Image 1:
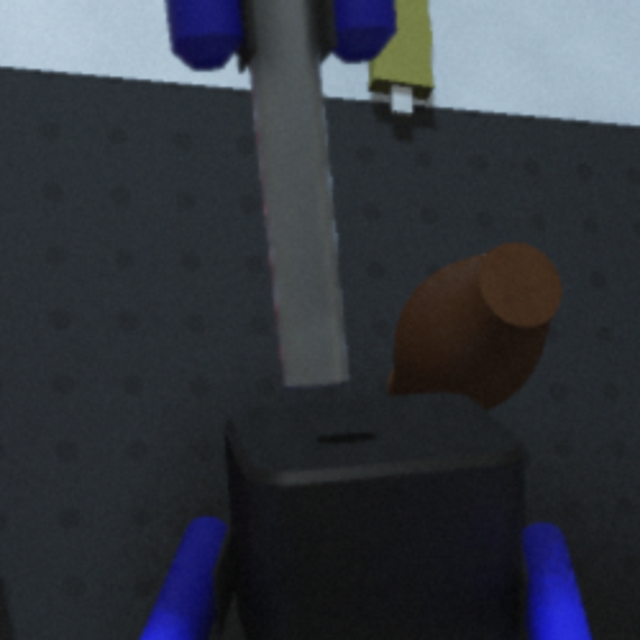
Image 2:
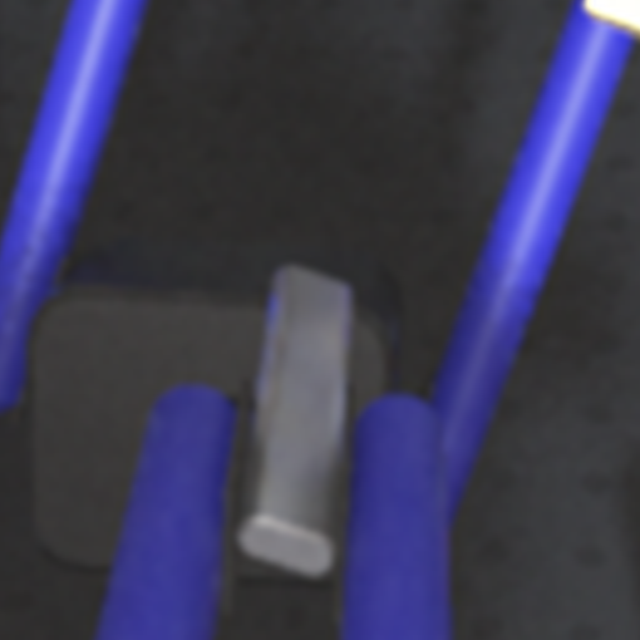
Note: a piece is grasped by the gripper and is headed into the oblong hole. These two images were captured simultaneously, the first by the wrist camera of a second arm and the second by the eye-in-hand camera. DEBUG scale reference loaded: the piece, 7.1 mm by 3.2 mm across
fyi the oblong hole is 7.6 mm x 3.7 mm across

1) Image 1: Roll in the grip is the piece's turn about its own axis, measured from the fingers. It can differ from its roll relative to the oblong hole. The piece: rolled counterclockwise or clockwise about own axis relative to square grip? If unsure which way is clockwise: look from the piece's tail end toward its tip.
clockwise
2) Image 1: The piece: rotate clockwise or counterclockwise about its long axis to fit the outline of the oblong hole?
counterclockwise
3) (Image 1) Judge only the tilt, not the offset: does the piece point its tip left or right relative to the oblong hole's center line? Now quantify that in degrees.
4° right
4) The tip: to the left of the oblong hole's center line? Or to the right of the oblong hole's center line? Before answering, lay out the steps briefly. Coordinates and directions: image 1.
Tip at [316, 386], oblong hole at [345, 438]
Gap along the axis ≈ 10.9 mm
Pushed straight in, it lands at [319, 483]
Its miss has a component of 27.4 px left
Scale that way ≈ 8.53 px/mm
Offset = 27.4 / 8.53 = 3.2 mm
=> left
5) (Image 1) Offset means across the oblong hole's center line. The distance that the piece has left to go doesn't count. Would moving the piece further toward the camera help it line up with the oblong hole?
No
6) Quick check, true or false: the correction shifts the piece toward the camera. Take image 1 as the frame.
False
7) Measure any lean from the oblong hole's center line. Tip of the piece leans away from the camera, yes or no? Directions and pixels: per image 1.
No
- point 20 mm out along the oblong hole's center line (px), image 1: [342, 270]
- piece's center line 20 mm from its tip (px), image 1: [296, 185]
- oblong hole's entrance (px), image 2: [246, 415]
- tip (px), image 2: [312, 289]
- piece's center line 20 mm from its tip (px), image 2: [302, 388]
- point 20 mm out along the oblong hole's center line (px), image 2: [225, 473]
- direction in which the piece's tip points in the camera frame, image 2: [0.05, -0.51, 0.86]
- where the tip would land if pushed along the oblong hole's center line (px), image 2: [320, 267]
